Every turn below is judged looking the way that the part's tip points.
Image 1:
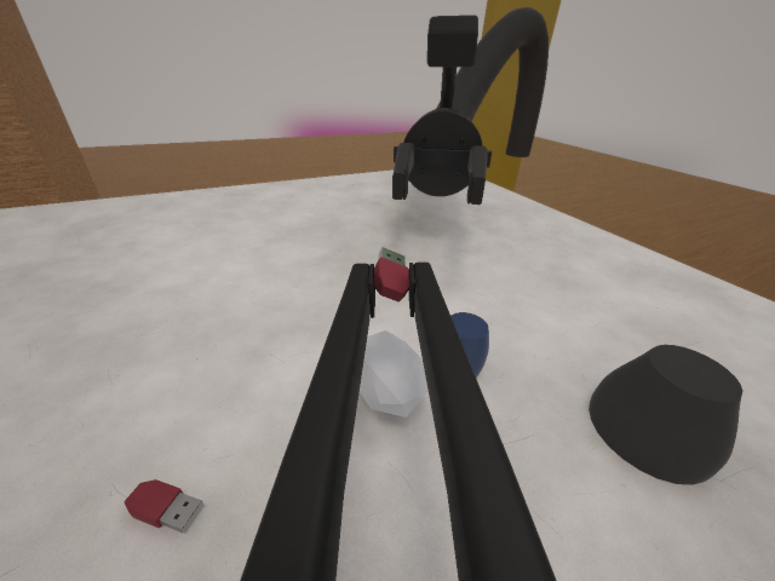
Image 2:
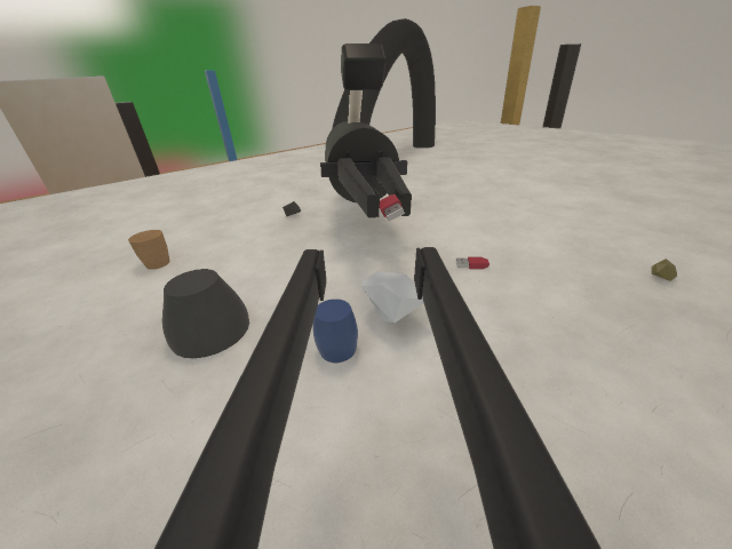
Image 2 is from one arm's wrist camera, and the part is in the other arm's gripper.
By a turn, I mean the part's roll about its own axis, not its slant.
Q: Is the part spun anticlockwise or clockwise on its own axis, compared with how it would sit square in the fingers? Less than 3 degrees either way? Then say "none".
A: Clockwise
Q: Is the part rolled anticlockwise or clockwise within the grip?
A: Clockwise
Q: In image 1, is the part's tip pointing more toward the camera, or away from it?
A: Away
